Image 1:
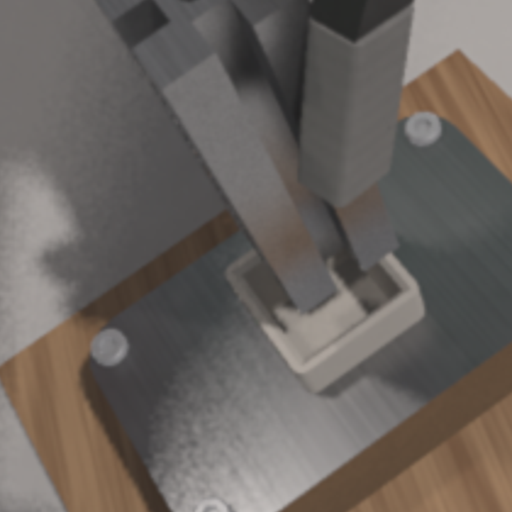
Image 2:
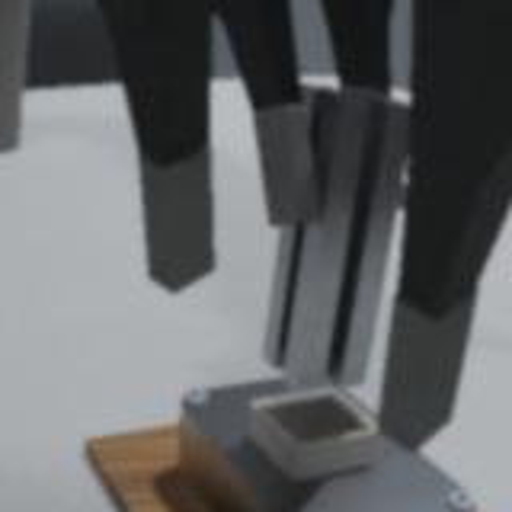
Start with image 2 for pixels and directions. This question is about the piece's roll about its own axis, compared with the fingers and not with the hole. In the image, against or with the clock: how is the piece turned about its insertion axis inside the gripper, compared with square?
with the clock
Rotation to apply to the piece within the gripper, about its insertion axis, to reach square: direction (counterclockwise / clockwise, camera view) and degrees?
counterclockwise, 16°
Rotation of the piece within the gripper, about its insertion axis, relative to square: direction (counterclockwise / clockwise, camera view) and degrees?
clockwise, 16°
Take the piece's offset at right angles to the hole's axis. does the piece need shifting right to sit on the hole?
yes
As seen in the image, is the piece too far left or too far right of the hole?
Too far left
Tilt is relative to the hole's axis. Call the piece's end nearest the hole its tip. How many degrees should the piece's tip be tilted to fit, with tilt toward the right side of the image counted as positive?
4°
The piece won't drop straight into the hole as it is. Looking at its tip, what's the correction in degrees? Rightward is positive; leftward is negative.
+4°
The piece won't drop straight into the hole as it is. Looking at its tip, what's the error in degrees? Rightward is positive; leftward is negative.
-4°
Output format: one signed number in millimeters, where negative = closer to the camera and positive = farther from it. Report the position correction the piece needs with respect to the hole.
-2.3
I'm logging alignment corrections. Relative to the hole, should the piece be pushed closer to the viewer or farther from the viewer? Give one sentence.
It should be pushed closer to the viewer.
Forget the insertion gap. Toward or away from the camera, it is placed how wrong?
Too far away from the camera
